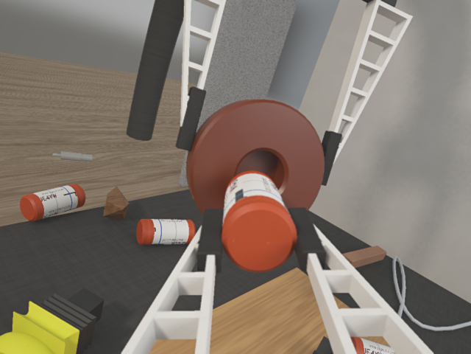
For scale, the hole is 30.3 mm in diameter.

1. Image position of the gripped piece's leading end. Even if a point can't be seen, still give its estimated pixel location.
[251, 195]
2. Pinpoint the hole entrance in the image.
[262, 176]
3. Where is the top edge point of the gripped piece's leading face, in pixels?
[251, 173]
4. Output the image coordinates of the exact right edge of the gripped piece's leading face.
[273, 195]
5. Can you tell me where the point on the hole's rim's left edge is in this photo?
[237, 178]
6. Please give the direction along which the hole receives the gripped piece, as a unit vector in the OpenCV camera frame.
[-0.27, -0.25, 0.93]
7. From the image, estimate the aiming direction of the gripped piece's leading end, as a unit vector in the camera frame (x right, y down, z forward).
[0.00, -0.25, 0.97]
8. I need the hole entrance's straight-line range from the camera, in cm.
19.7 cm
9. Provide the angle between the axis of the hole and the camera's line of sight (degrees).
24
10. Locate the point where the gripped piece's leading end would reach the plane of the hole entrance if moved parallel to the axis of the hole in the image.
[243, 188]
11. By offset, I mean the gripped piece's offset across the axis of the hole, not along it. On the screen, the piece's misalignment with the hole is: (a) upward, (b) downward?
(b) downward
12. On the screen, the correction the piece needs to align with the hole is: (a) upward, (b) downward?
(a) upward
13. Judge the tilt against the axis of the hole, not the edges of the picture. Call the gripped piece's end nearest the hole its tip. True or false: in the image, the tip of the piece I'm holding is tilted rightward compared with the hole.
True
